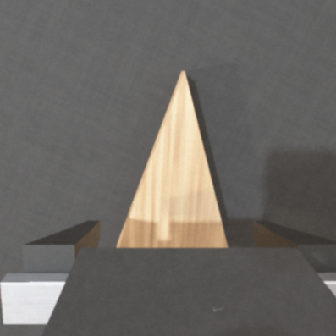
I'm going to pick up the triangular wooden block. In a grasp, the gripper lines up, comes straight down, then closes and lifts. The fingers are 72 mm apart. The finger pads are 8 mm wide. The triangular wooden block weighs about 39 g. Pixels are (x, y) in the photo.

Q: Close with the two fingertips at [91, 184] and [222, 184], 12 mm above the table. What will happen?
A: It's held firmly, and lifts cleanly.
